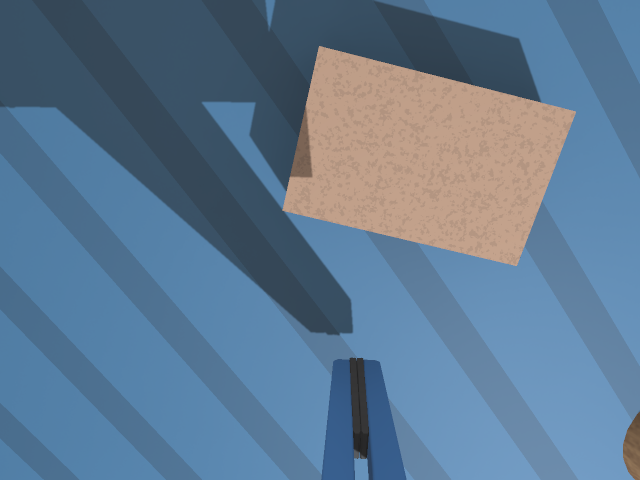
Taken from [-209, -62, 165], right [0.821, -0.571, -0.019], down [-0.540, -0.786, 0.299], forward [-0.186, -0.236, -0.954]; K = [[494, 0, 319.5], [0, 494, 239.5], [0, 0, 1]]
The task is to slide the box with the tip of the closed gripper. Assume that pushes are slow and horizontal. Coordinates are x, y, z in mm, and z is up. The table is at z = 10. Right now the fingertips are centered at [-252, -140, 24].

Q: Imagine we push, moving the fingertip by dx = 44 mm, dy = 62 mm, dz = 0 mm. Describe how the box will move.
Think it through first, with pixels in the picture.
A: The push goes from [355, 370] to [365, 130].
In the picture, it goes mostly up.
The center of mass is at [417, 157].
The push's line passes left of the center of mass.
Pushing up, left of the center of mass, turns it clockwise.
Answer: It slides, and turns clockwise by about 35° (seen from above).

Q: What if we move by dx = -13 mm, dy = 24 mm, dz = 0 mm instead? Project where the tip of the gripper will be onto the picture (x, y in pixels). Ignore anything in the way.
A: [279, 334]

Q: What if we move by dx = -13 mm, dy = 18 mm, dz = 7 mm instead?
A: [288, 361]

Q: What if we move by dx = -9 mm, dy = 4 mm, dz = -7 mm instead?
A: [326, 361]

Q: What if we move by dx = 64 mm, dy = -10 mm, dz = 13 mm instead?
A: [568, 309]
